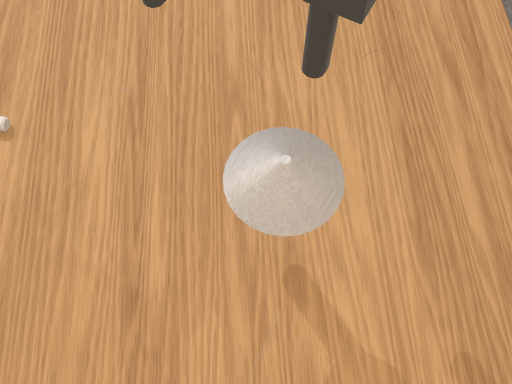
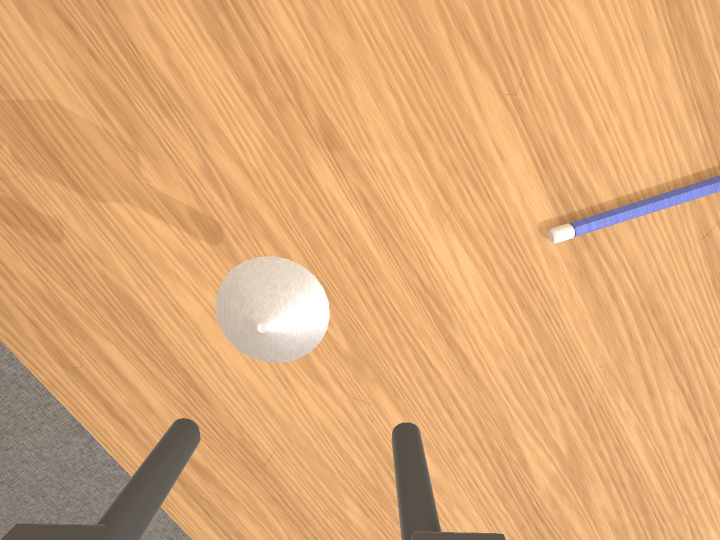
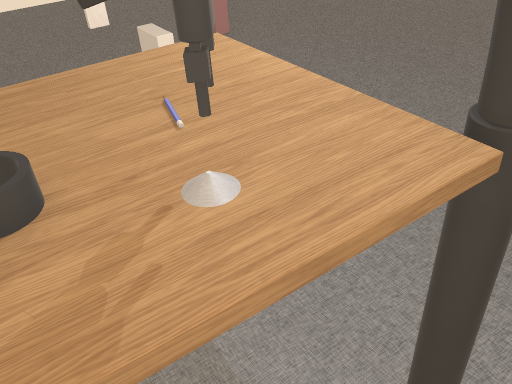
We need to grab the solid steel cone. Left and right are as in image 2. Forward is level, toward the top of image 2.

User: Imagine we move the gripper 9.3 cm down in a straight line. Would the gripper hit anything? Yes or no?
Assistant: Yes
